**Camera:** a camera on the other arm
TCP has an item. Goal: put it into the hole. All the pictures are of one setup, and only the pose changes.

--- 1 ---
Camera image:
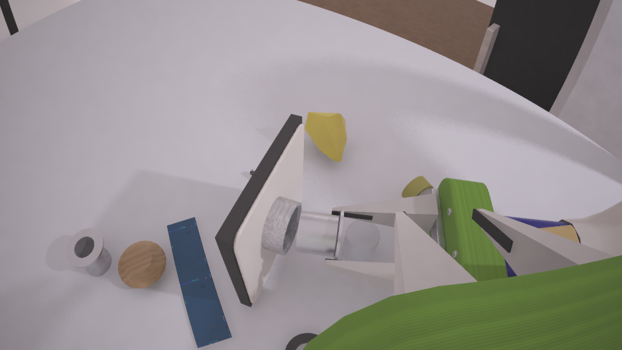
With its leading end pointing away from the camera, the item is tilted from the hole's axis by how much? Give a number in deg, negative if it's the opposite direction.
-5

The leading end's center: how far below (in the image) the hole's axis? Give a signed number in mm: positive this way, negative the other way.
0.1
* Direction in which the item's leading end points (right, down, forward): [-0.99, -0.13, 0.07]
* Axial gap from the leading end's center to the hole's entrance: 5.1 mm

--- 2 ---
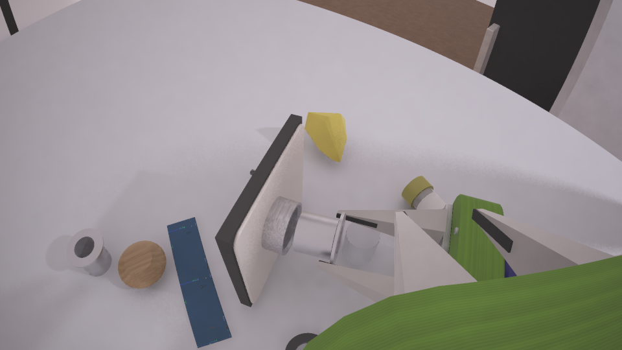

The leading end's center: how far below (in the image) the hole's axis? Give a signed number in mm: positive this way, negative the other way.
0.0
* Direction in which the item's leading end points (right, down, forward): [-0.96, -0.20, 0.19]
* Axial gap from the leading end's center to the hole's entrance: 5.1 mm

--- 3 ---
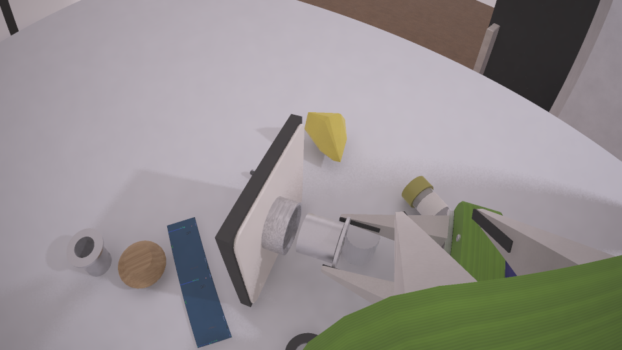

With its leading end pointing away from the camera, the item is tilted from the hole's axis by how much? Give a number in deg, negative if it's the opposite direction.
0

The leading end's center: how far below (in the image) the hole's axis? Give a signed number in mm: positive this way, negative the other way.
0.0
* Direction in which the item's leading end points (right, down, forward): [-0.94, -0.27, 0.19]
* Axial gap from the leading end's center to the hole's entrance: 7.8 mm

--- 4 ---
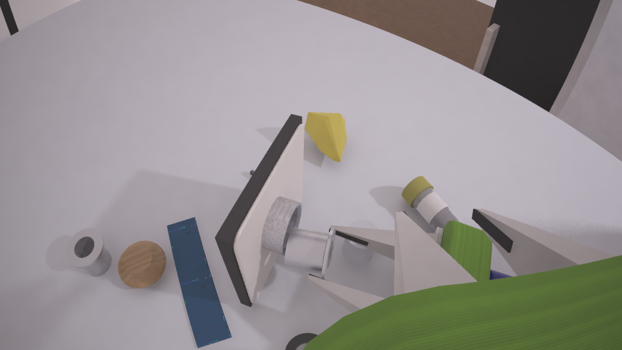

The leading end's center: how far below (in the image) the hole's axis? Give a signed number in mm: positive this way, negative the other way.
12.6
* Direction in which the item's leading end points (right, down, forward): [-0.97, -0.15, 0.18]
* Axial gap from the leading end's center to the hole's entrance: 1.9 mm

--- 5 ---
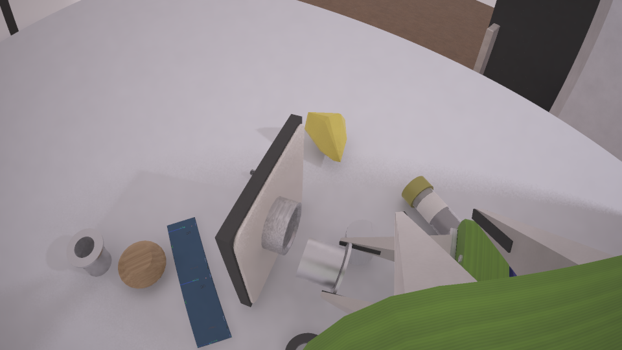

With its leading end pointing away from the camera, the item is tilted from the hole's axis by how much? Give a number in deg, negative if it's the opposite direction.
-7

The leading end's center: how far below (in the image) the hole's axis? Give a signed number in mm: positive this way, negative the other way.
15.8
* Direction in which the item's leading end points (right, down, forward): [-0.94, -0.32, 0.07]
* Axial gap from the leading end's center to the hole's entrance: 12.9 mm
